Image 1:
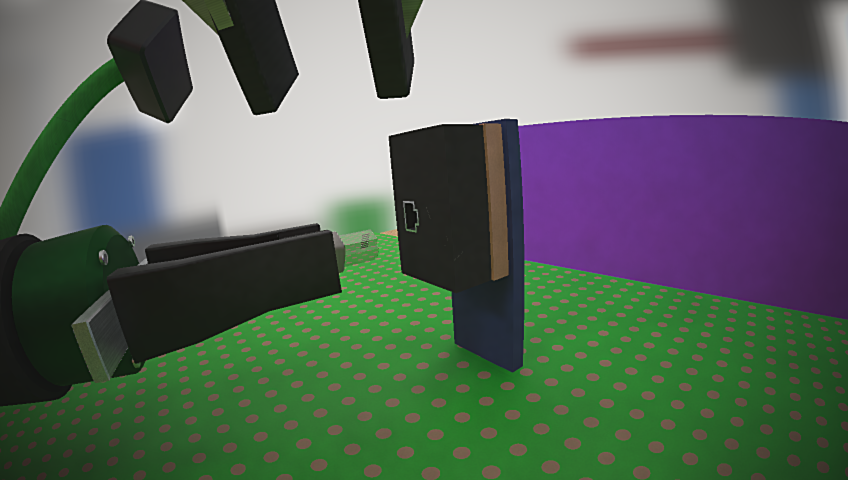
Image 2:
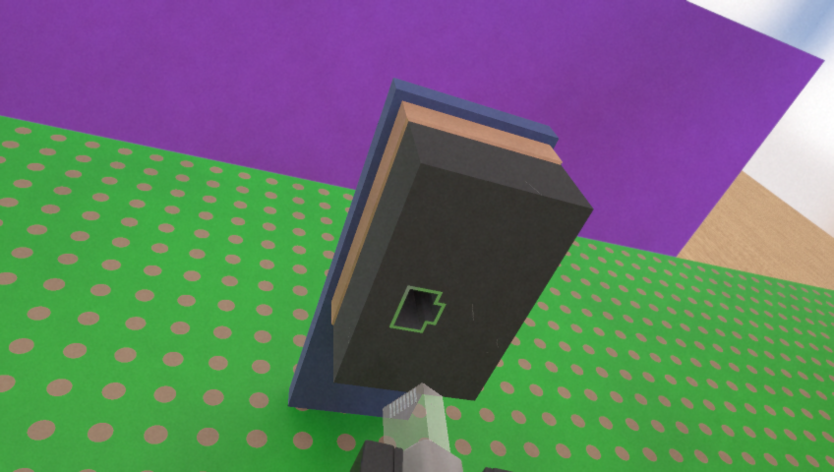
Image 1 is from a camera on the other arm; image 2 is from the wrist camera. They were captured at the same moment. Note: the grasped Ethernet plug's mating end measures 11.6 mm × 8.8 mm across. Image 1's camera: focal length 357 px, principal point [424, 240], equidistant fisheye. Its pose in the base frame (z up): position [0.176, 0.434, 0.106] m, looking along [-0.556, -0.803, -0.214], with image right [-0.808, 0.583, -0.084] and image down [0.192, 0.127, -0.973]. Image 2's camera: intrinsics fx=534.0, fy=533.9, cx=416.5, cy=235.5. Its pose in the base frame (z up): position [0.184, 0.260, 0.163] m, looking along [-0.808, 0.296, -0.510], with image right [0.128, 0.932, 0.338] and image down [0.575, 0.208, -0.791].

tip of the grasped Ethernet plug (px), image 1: [372, 244]
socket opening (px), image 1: [409, 216]
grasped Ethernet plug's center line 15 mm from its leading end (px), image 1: [340, 251]
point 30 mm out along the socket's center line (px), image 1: [348, 228]
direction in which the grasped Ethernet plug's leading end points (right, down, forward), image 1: [0.84, -0.19, 0.51]
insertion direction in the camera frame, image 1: [0.81, -0.19, 0.56]
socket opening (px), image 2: [415, 310]
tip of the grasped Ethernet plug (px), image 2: [412, 401]
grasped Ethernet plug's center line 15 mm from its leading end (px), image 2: [417, 464]
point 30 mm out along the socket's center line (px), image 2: [434, 415]
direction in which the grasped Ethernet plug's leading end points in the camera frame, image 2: [-0.08, -0.56, 0.82]
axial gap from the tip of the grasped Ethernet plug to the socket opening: 20 mm
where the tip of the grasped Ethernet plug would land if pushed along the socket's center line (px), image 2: [402, 335]
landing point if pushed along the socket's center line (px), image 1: [411, 235]
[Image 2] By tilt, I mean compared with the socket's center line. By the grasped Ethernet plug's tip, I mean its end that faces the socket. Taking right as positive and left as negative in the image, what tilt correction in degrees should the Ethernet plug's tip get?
-3°
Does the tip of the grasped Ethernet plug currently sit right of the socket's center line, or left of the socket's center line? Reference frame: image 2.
left
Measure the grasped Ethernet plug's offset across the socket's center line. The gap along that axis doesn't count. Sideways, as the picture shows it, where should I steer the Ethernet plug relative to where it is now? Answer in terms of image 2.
Further right
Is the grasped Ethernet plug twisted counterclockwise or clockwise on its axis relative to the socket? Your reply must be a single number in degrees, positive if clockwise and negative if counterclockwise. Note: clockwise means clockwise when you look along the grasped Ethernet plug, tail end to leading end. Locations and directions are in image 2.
29
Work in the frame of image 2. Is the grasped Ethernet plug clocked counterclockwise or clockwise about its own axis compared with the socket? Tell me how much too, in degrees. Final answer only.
clockwise, 29°
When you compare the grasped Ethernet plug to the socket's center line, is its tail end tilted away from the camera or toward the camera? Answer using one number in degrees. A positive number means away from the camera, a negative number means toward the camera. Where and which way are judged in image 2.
-1
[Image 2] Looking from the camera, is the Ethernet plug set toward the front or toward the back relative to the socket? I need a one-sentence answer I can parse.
It is set toward the back.
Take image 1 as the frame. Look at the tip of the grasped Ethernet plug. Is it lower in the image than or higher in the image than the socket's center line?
lower
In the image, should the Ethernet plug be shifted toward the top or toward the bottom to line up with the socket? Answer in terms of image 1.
Toward the top
